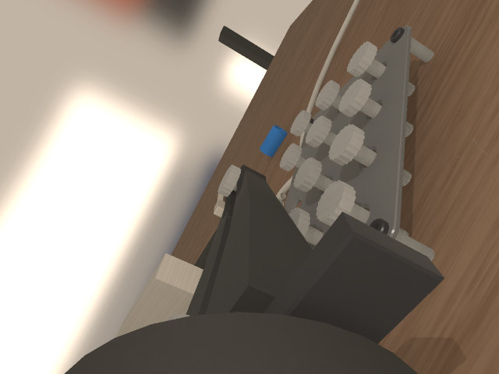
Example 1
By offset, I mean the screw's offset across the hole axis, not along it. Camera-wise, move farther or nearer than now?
Farther

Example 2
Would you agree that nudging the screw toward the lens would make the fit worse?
Yes

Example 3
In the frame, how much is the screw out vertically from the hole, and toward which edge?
3.8 mm, toward the bottom edge
